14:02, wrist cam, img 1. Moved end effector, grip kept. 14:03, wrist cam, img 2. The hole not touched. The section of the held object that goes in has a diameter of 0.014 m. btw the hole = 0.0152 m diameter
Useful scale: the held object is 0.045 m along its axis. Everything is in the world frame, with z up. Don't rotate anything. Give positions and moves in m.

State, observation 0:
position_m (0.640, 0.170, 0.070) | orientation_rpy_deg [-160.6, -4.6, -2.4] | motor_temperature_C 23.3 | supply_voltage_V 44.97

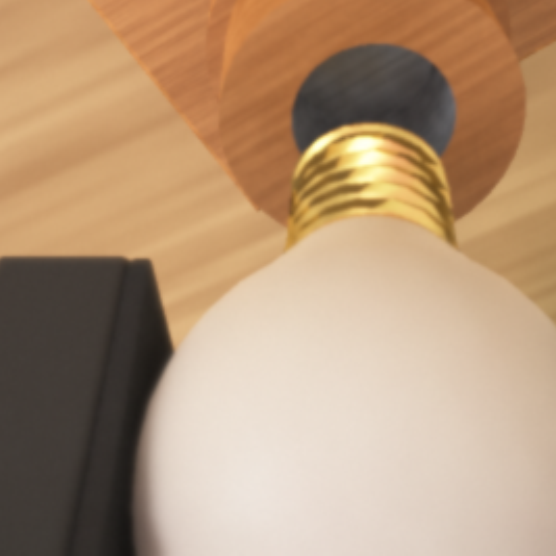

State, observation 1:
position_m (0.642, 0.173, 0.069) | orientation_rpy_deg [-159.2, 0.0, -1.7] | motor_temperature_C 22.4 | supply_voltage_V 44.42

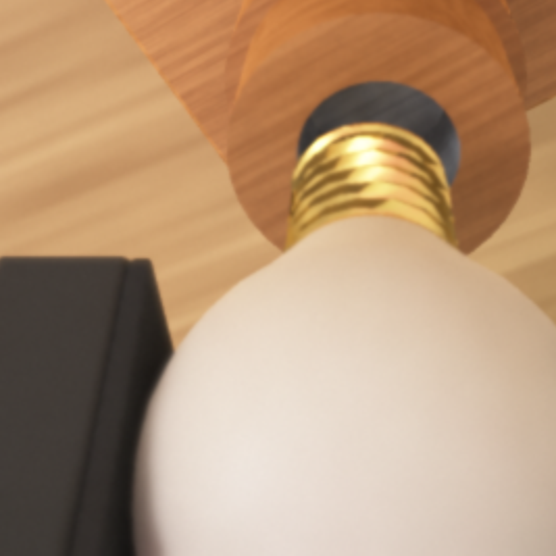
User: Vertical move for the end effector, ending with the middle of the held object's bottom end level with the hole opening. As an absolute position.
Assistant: (0.642, 0.173, 0.064)
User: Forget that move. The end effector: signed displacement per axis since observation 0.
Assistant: (0.002, 0.003, -0.001)
